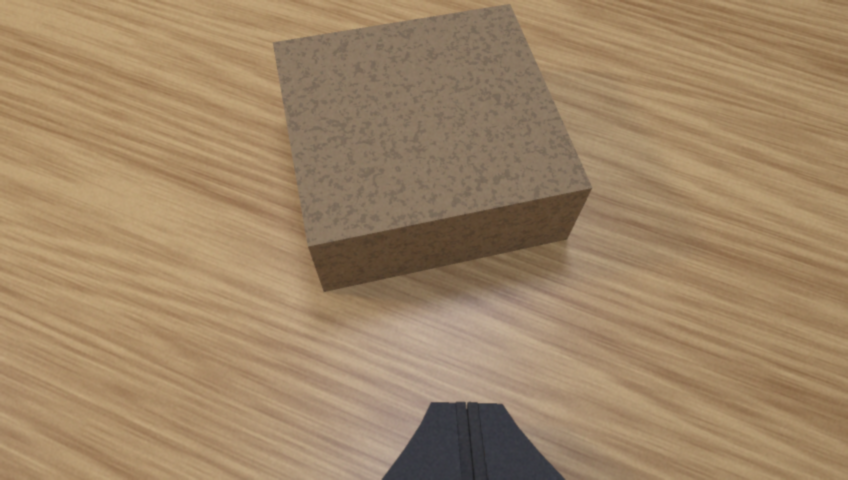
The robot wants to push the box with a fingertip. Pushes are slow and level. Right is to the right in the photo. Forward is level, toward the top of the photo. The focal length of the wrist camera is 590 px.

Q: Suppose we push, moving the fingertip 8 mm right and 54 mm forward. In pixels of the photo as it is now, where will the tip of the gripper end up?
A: (489, 200)

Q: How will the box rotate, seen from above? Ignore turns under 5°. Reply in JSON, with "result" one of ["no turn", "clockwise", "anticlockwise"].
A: {"result": "anticlockwise"}

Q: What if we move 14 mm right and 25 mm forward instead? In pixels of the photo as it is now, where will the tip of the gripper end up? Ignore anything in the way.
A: (520, 308)

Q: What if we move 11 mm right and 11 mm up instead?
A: (529, 410)

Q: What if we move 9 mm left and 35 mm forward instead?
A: (421, 270)
